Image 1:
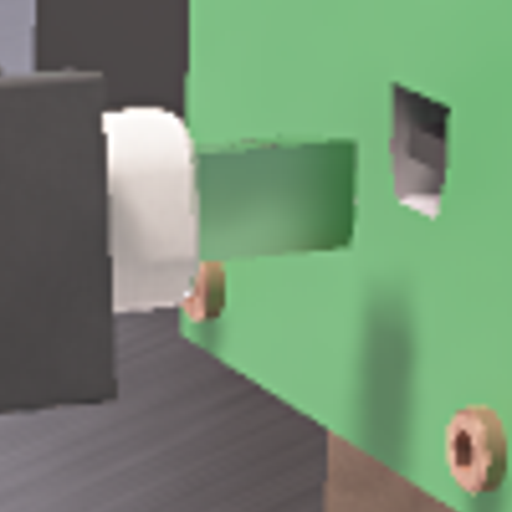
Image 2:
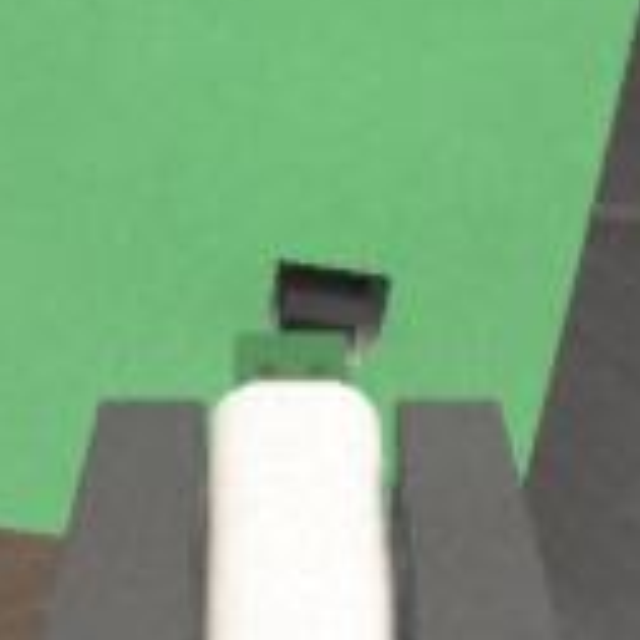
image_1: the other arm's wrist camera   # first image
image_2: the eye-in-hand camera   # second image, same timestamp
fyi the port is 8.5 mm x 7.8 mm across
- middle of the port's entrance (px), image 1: (418, 151)
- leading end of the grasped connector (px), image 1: (332, 191)
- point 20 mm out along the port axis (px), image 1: (137, 177)
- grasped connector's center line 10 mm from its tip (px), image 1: (194, 204)
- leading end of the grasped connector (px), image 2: (290, 375)
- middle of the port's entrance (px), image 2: (326, 314)
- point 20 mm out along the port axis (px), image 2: (329, 454)
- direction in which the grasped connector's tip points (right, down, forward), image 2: [-0.02, -0.47, 0.88]
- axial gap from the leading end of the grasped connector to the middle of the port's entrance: 5 mm
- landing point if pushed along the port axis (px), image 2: (290, 342)
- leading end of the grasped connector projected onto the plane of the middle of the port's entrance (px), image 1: (402, 184)
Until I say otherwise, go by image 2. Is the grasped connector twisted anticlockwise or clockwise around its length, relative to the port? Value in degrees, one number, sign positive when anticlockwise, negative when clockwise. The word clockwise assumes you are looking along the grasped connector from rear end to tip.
+9
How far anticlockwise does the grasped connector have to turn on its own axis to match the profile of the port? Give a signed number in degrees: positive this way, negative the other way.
-9
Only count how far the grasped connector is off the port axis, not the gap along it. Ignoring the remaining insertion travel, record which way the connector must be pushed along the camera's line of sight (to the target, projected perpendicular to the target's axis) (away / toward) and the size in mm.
Toward, 2 mm
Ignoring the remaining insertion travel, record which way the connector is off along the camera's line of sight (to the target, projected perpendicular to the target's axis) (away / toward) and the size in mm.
Away, 2 mm
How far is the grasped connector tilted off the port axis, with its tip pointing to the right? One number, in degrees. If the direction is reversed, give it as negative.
-1
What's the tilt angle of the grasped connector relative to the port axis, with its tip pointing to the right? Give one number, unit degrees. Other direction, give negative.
-1
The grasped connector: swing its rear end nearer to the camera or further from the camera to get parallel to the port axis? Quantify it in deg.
0°
